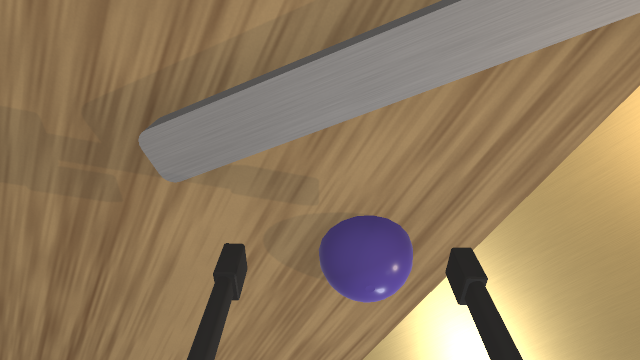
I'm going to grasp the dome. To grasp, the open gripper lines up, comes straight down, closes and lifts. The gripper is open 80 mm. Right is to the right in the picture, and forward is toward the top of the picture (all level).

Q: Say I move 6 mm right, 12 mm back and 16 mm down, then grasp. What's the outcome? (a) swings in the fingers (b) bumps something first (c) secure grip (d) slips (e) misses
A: d

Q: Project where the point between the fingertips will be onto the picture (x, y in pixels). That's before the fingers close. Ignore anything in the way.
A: (356, 255)

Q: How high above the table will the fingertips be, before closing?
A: 16 mm
